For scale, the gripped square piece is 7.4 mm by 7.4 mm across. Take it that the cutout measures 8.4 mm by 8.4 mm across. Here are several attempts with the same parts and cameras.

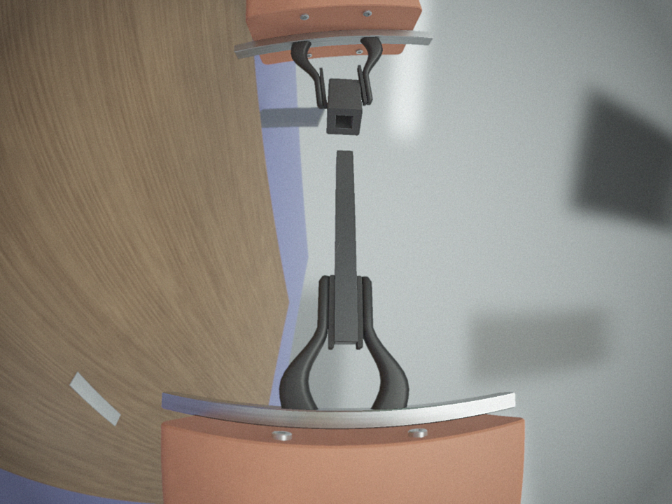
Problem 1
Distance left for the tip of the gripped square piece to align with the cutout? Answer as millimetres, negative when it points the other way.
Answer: 0
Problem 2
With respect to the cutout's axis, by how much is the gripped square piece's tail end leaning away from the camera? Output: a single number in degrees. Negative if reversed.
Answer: 0.0
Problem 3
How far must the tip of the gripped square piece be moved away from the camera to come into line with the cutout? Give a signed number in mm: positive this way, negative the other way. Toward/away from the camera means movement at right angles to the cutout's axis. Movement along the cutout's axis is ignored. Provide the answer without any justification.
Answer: 0
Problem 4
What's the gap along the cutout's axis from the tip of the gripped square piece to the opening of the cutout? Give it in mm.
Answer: 25 mm

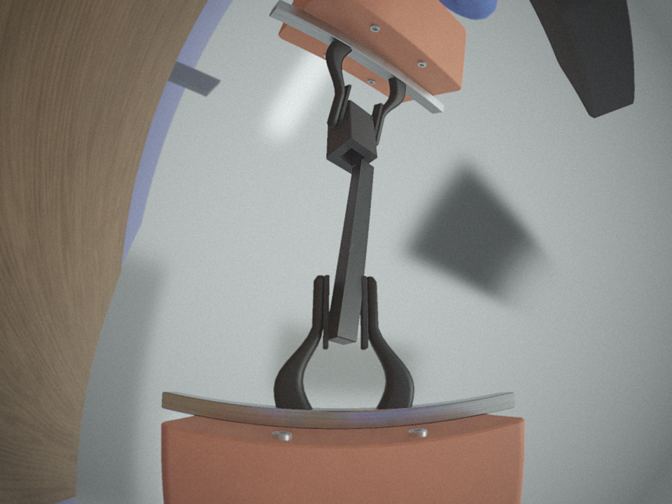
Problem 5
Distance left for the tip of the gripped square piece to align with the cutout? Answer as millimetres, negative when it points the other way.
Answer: 5
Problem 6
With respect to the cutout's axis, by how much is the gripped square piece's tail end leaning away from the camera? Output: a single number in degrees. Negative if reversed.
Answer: -7.1
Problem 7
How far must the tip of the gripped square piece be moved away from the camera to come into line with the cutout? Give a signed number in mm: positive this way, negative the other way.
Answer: -5
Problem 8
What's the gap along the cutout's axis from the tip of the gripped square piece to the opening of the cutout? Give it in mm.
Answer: 2 mm

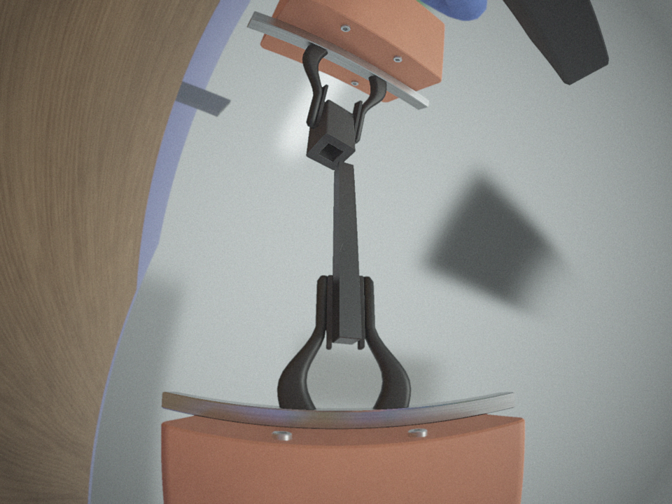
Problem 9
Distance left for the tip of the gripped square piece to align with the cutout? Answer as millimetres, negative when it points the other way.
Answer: 6
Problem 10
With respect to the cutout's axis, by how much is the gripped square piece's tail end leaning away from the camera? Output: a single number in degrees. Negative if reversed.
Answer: -4.6
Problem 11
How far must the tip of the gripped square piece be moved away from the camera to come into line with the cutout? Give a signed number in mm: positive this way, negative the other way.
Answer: -5
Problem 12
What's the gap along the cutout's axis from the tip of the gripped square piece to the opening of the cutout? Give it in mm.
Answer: 5 mm

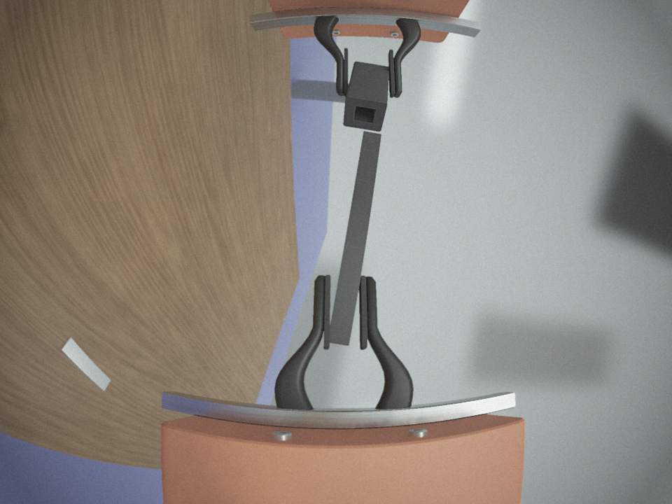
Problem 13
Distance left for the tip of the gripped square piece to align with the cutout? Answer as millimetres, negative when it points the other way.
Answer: 4
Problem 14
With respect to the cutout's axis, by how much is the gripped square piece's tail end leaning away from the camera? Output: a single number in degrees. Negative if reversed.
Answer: 9.5
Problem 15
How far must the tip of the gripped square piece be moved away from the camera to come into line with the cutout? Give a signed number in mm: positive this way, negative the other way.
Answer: -1
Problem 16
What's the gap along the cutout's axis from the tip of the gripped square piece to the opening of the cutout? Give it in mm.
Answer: 12 mm

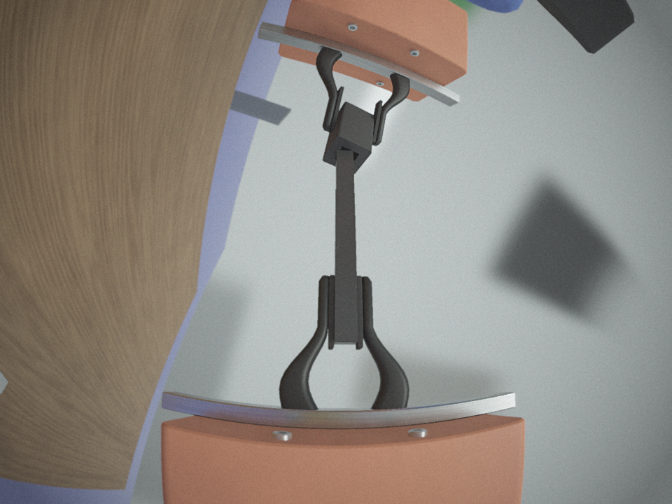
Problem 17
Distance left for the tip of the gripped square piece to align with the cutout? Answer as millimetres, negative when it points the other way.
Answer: -1
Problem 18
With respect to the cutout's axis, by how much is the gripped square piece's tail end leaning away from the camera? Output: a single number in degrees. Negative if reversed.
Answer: 3.1
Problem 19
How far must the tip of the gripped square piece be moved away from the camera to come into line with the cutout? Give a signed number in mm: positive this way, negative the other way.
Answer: 1
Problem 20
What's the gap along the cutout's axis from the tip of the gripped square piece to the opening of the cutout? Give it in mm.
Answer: 1 mm

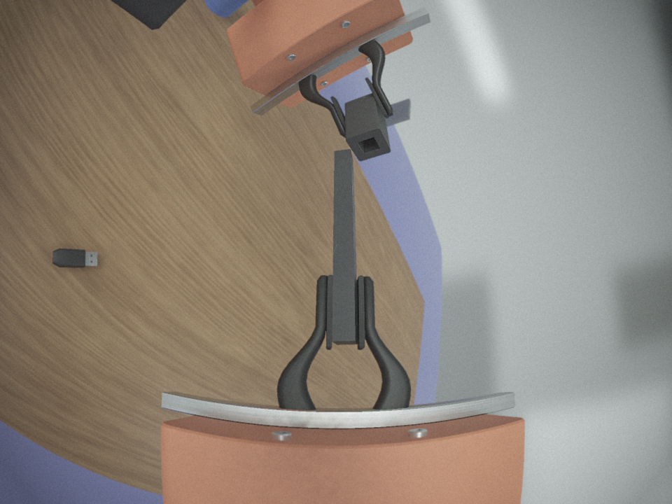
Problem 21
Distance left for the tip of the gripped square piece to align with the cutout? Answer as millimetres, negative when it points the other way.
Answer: -12
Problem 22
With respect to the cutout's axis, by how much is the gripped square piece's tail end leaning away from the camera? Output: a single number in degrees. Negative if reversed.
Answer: 0.0
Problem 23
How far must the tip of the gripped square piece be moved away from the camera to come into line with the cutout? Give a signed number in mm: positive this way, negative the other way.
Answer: 5
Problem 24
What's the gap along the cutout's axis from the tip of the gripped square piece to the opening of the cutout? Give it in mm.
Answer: 10 mm

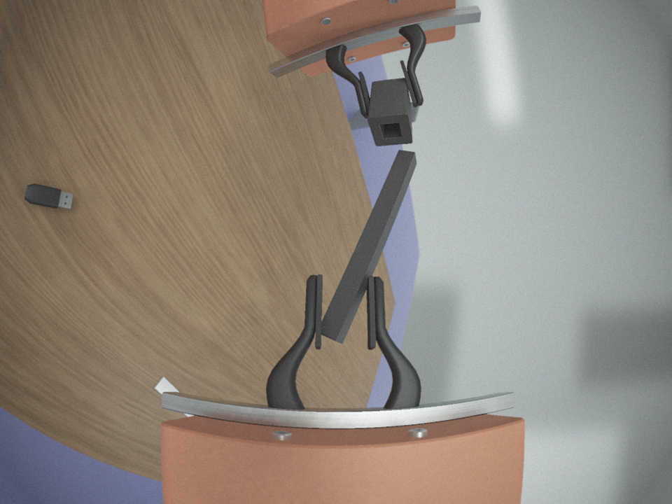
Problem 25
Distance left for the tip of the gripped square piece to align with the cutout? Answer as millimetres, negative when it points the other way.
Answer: 8
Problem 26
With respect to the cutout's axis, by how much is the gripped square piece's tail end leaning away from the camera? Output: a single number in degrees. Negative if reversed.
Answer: 2.0
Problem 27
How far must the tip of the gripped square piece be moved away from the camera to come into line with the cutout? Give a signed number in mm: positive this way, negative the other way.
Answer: -6
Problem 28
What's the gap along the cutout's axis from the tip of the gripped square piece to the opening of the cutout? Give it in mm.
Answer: 10 mm

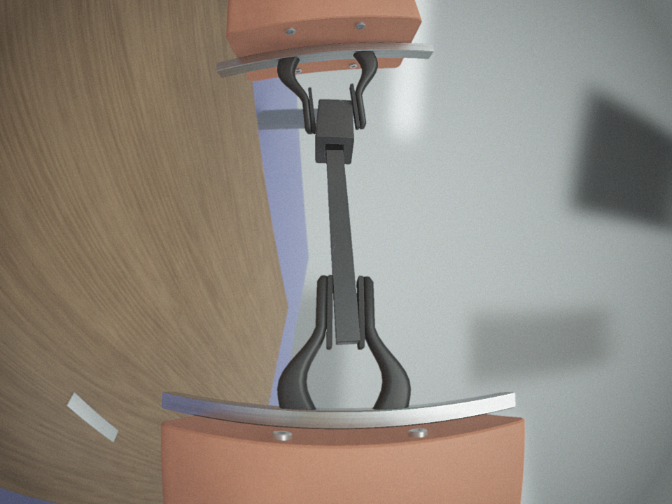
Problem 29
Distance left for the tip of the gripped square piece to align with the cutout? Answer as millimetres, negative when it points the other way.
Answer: 0
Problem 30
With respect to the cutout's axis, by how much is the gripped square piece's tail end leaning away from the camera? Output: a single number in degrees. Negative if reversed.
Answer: 0.1
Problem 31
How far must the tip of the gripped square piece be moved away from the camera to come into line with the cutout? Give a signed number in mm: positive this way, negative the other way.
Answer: 1
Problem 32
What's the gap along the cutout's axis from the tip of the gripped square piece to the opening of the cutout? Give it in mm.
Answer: 4 mm
